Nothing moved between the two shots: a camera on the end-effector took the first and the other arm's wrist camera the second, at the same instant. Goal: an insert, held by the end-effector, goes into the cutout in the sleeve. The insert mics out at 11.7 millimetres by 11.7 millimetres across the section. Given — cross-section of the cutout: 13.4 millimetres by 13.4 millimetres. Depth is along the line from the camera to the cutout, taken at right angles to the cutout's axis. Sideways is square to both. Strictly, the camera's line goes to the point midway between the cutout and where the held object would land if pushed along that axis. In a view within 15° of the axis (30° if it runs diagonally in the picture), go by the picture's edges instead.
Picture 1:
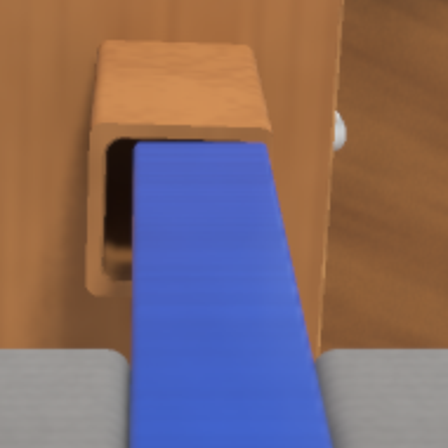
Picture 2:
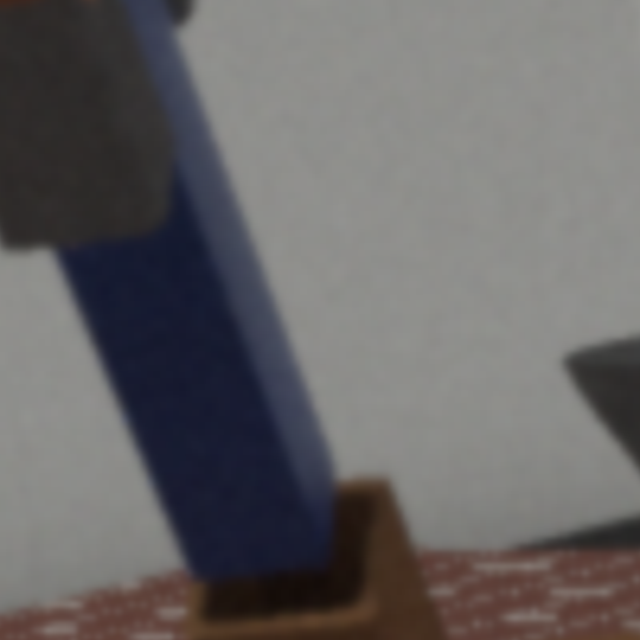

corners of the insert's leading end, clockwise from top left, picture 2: [201, 482], [338, 464], [329, 566], [189, 585]
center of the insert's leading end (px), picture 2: [264, 524]
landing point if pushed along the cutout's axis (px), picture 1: [199, 197]
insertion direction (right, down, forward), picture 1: [0.00, -0.33, 0.94]
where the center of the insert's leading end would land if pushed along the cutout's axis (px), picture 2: [272, 542]
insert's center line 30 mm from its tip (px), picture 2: [161, 261]

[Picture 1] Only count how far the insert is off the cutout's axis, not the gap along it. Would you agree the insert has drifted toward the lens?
Yes
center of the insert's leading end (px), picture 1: [199, 205]
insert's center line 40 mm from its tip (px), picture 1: [216, 381]

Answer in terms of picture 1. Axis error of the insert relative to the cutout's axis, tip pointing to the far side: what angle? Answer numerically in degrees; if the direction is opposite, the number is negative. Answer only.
0
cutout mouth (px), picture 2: [288, 556]

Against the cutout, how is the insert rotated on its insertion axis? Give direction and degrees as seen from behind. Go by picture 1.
Anticlockwise 2°

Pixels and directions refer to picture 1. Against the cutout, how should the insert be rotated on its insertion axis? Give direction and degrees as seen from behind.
Clockwise 2°

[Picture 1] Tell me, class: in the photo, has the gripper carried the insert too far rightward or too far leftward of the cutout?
It has carried it too far rightward.

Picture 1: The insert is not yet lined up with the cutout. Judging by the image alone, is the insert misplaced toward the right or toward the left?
Toward the right
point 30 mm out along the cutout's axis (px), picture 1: [185, 336]
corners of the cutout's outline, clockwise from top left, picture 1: [106, 139], [256, 144], [248, 285], [102, 280]
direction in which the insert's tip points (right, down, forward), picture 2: [0.15, 0.68, 0.72]
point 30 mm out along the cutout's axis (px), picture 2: [186, 296]
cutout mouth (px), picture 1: [178, 213]

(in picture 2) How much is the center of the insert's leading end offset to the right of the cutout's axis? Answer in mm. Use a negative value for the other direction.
-0.8

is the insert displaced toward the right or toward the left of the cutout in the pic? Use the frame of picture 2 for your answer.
toward the left
